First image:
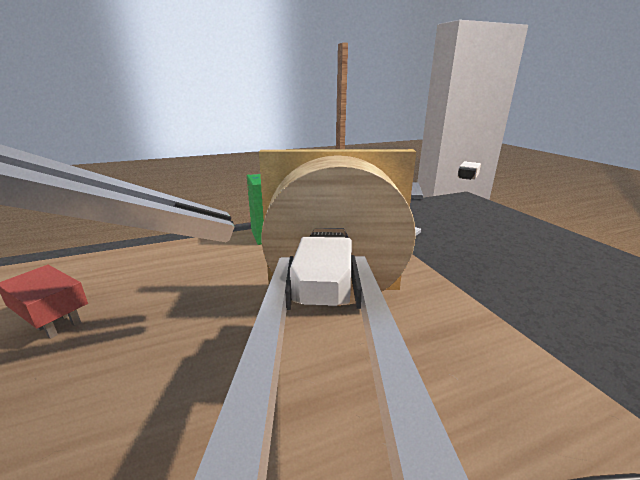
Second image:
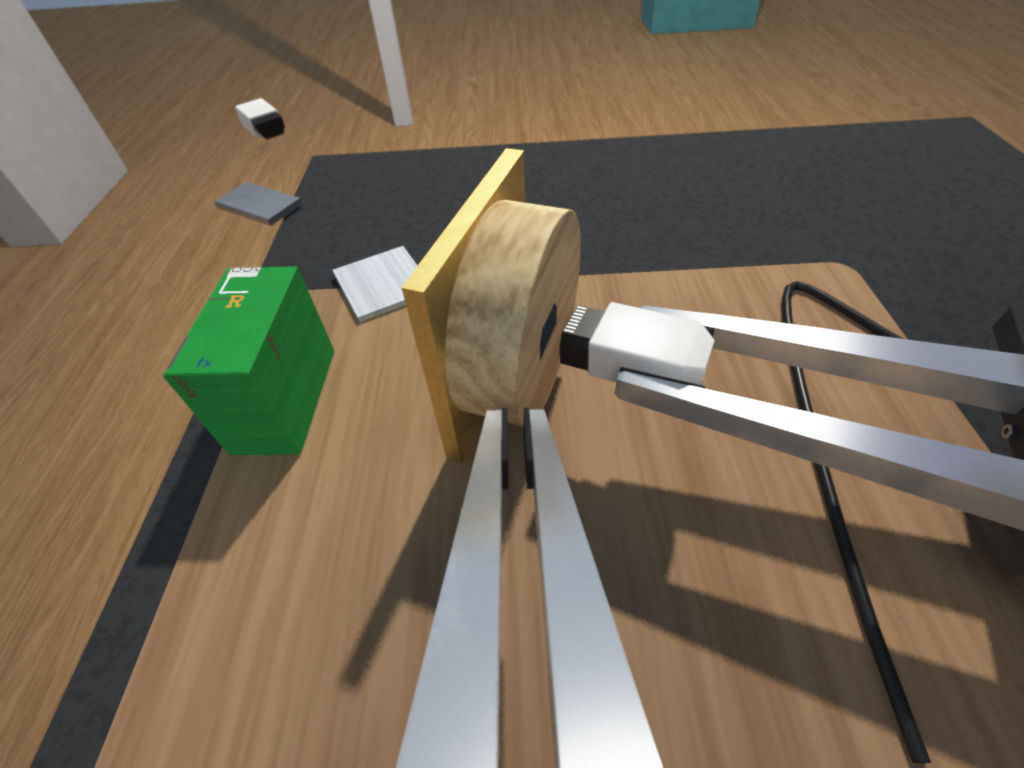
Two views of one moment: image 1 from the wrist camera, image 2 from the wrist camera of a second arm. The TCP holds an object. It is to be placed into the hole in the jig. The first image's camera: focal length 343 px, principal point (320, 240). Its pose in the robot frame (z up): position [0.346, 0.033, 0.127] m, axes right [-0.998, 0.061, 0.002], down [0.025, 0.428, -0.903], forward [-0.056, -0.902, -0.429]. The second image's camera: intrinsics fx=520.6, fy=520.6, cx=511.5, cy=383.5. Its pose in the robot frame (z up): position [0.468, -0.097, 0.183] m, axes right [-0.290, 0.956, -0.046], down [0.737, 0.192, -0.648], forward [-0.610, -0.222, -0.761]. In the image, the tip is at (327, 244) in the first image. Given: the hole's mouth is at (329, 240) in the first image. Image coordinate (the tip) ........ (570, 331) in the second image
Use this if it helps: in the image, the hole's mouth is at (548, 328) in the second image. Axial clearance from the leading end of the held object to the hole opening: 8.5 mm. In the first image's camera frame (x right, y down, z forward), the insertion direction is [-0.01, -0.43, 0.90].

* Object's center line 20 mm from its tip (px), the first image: (324, 260)
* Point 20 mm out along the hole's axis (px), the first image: (330, 258)
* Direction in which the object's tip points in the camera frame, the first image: [0.09, -0.37, 0.92]
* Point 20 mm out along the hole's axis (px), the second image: (601, 340)
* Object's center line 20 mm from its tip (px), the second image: (623, 344)
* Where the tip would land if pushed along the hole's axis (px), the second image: (547, 326)
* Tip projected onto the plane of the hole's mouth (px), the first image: (327, 237)

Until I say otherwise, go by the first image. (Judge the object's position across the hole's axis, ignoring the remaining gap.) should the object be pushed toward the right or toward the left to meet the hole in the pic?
toward the right

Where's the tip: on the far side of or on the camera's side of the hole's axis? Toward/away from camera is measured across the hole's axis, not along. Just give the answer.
Camera's side

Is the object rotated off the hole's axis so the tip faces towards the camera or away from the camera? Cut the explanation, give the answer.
Away

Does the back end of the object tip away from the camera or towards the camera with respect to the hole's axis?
Towards

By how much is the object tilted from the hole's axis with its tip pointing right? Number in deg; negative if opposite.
6

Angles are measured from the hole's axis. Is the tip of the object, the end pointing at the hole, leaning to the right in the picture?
Yes
